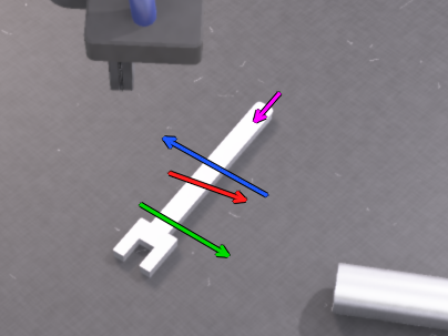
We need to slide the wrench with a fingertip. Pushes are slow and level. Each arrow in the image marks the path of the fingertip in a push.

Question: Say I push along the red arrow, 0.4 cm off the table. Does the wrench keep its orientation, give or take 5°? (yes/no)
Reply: no
